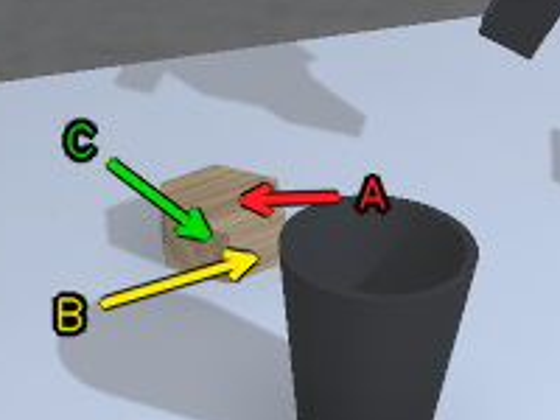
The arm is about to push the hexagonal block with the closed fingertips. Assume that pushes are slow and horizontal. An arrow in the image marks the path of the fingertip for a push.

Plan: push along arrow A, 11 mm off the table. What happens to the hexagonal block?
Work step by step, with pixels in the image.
The push goes from (335, 197) to (244, 200).
In the image, it goes mostly left.
The center of mass is at (221, 222).
The push's line passes above the center of mass.
Pushing left, above the center of mass, turns it counterclockwise.
Answer: It slides, and turns counterclockwise by about 30° (seen from above).
